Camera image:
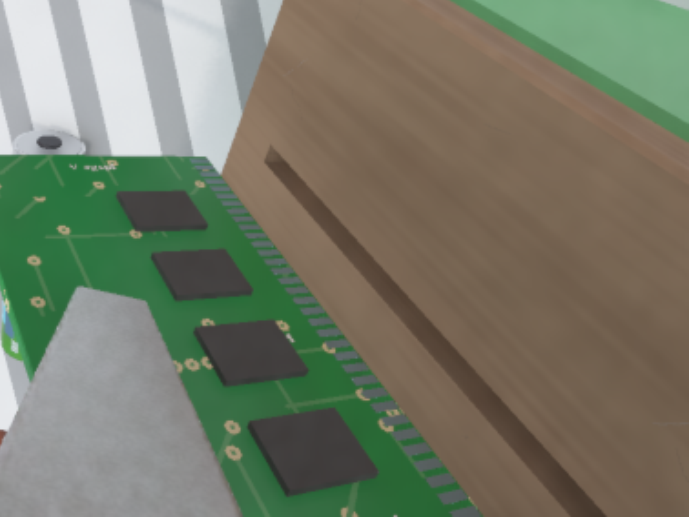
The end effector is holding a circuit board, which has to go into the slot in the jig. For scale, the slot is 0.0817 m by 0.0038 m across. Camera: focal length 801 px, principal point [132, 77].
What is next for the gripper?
It's lined up and straight, so push it straight in.
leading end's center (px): [332, 326]
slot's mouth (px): [408, 313]
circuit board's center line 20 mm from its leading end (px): [204, 339]
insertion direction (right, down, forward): [0.90, 0.05, 0.43]
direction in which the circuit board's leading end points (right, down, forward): [0.90, 0.05, 0.43]
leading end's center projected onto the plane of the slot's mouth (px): [407, 318]
